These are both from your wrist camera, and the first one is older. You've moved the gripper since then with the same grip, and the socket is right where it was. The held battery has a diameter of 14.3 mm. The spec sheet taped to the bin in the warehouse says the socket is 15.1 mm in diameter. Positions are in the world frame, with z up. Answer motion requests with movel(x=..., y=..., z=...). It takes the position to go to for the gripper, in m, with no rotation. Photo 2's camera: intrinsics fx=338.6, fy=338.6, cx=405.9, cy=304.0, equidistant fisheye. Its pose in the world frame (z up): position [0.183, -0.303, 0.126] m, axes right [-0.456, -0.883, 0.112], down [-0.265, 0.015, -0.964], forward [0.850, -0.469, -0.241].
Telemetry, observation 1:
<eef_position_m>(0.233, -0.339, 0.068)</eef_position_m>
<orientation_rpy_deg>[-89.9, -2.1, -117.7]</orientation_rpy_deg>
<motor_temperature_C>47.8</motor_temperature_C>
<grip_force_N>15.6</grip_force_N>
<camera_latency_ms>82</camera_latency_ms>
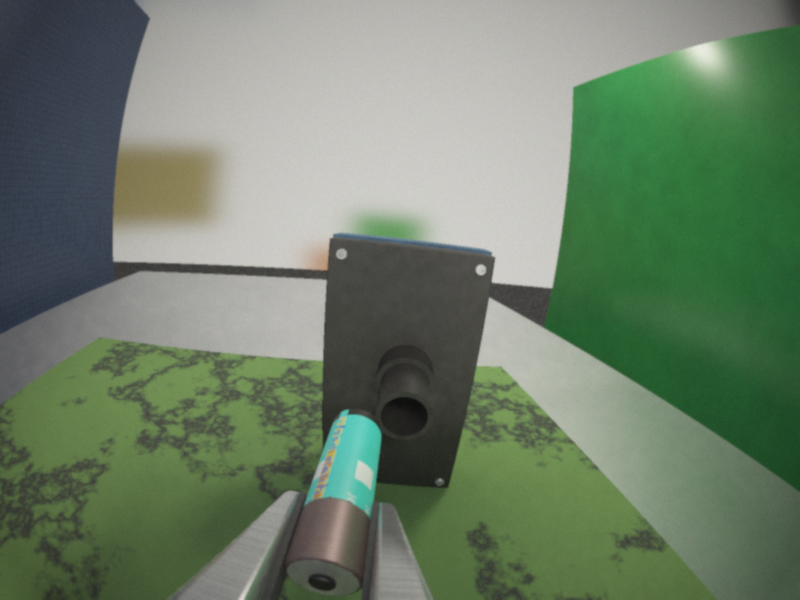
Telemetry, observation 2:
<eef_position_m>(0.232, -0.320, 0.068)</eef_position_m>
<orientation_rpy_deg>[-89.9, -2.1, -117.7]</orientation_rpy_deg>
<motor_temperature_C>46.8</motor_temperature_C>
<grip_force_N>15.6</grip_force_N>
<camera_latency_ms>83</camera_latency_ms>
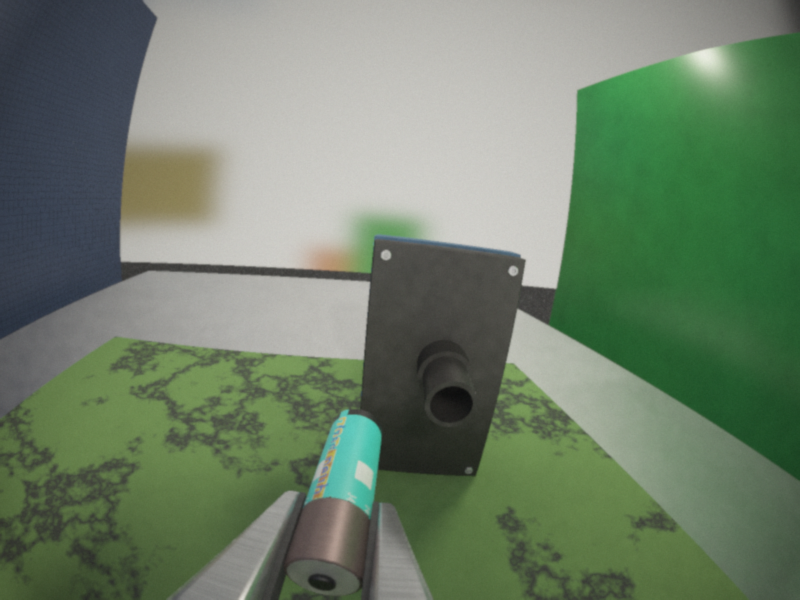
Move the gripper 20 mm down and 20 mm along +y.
movel(x=0.232, y=-0.300, z=0.048)
